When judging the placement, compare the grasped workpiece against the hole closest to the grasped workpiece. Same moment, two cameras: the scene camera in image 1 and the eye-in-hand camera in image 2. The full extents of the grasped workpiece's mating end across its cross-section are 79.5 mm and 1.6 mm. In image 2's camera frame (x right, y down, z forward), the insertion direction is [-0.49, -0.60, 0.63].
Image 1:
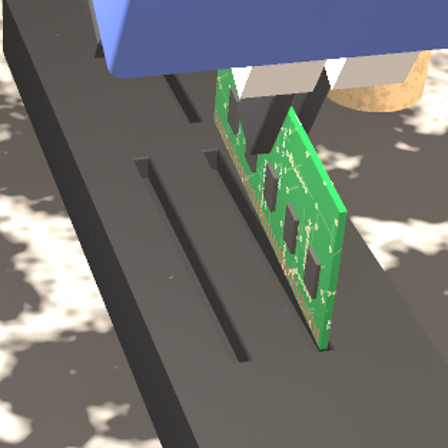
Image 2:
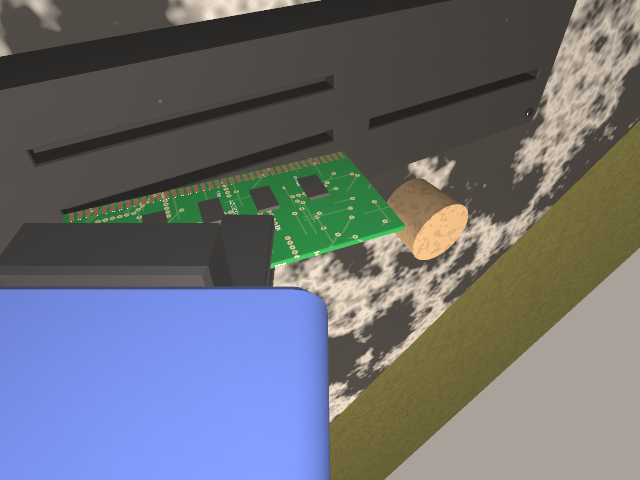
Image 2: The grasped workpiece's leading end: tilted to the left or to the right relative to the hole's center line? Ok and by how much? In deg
Right, 7°
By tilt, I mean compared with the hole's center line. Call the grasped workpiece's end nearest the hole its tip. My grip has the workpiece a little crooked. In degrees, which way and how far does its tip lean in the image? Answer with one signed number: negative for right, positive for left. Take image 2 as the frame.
-7°
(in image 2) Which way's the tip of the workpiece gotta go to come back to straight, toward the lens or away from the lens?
Toward
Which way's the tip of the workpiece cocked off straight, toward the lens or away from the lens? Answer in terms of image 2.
Away
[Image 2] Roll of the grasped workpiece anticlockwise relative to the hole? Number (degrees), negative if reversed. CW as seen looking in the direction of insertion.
0
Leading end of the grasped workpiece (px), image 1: [265, 225]
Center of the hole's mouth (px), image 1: [261, 241]
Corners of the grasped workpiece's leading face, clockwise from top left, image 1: [215, 125], [222, 124], [324, 343], [316, 344]
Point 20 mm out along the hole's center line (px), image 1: [267, 167]
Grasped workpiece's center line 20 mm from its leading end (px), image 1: [273, 157]
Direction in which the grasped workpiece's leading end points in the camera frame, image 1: [0.02, 0.79, 0.61]
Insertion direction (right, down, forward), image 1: [0.03, 0.86, 0.51]
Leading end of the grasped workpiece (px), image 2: [215, 182]
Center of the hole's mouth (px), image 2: [214, 171]
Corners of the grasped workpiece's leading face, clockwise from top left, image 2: [70, 212], [337, 152], [337, 156], [73, 217]
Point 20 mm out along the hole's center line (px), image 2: [239, 208]
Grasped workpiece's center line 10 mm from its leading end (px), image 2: [223, 201]
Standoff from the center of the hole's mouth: 5 mm
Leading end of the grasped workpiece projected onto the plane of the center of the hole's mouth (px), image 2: [209, 173]
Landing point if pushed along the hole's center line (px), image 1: [264, 244]
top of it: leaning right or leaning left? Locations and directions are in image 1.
right
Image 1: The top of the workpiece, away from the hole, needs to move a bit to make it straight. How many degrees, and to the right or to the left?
2° to the left
